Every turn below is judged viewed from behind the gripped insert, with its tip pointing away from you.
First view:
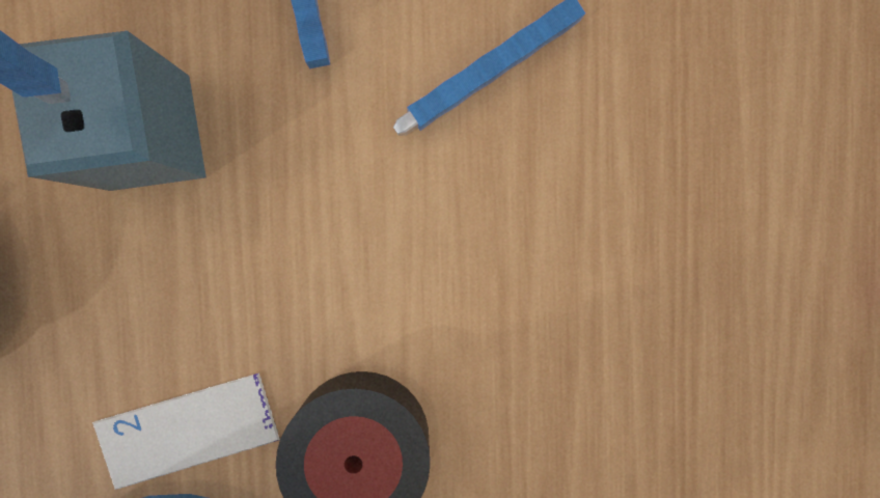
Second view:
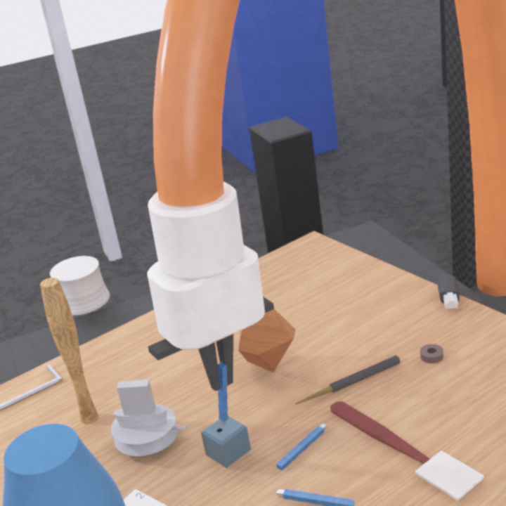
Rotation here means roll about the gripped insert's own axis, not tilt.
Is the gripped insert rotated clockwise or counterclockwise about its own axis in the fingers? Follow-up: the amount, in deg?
12 degrees counterclockwise

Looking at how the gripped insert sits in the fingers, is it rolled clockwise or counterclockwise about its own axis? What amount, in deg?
12 degrees counterclockwise
